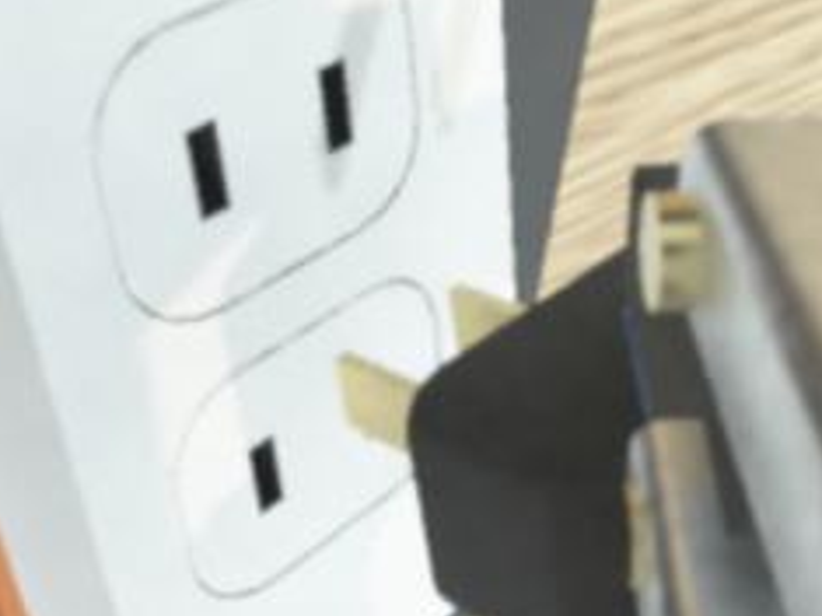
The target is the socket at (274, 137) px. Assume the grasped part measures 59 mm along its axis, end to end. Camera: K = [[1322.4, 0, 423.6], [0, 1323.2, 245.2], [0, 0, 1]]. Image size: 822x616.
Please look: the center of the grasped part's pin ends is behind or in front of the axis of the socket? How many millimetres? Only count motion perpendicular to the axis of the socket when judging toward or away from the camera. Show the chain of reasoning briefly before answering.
Tip at [401, 350], socket at [274, 137]
Gap along the axis ≈ 7.8 mm
Pushed straight in, it lands at [338, 315]
Its miss has a component of 137.7 px away from the viewer
Scale that way ≈ 8.46 px/mm
Offset = 137.7 / 8.46 = 16.3 mm
=> behind, 16.3 mm
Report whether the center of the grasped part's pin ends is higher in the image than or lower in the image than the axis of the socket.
lower
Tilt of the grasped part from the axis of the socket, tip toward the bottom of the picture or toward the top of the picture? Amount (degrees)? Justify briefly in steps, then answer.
Tip at [401, 350]
20 mm back along its center line: [590, 431]
If it were straight, that would be at [592, 457]
The difference has a component of 23.8 px toward the top of the picture
At about 13.86 px/mm, that's 23.8 / 13.86 = 1.7 mm
Its tail end leans asin(1.7 / 20) = 5° that way, so its tip points toward the bottom of the picture
=> down, 5 degrees
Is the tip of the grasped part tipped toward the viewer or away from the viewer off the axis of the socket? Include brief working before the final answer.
If it were straight, the grasped part would be seen about 53° from end-on
It's seen about 48° from end-on
Its tail end leans 53 - 48 = 5° toward the viewer, so its tip points away from the viewer
=> away
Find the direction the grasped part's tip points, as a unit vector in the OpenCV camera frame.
[-0.69, -0.23, 0.68]
